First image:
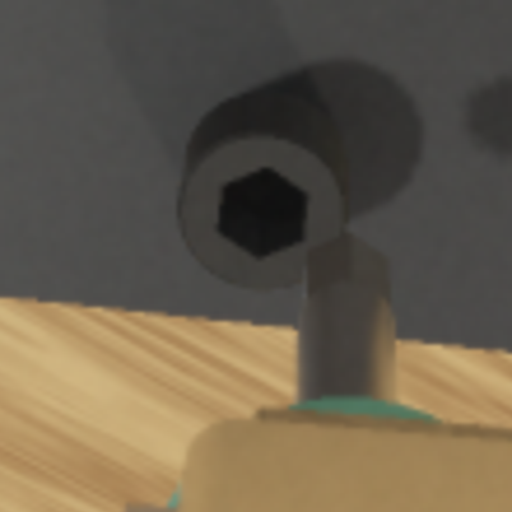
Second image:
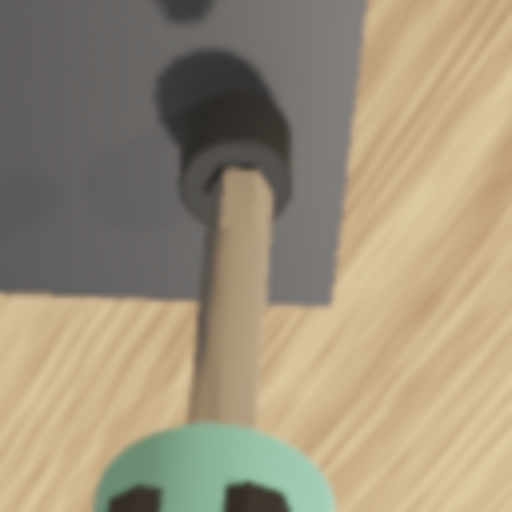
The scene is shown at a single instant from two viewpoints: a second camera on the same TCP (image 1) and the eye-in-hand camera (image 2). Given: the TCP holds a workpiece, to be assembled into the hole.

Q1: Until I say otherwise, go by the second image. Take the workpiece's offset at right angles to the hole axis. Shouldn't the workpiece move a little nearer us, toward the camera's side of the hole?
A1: No
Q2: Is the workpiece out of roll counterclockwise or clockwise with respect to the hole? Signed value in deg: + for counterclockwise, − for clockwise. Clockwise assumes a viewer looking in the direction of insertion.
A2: 1
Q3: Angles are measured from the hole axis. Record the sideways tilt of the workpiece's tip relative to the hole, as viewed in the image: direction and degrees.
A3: Right, 2°
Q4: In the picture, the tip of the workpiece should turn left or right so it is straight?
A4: left
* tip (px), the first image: (346, 273)
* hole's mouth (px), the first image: (262, 213)
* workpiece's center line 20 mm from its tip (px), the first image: (346, 388)
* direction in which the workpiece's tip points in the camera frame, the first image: [-0.01, -0.42, 0.91]
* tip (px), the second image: (240, 190)
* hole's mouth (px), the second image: (235, 189)
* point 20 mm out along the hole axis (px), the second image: (232, 310)
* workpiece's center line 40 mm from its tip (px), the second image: (217, 467)
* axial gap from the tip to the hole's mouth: 8.4 mm
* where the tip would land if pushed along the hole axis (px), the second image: (241, 141)
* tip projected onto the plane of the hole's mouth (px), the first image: (346, 227)
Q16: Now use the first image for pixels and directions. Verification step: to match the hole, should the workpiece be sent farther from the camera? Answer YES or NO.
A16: NO
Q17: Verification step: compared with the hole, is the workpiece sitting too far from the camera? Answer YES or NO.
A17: YES
